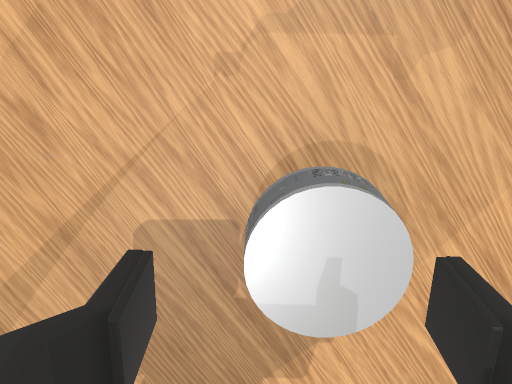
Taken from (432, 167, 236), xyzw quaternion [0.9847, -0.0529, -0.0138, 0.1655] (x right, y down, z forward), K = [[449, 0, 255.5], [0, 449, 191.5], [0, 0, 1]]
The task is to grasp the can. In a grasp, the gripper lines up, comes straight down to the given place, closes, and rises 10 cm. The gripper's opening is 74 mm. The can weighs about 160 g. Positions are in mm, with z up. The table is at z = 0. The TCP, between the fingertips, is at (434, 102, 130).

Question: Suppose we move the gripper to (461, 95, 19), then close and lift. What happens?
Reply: It slips out as the fingers close.

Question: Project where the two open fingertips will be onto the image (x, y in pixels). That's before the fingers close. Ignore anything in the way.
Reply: (259, 177) and (405, 180)
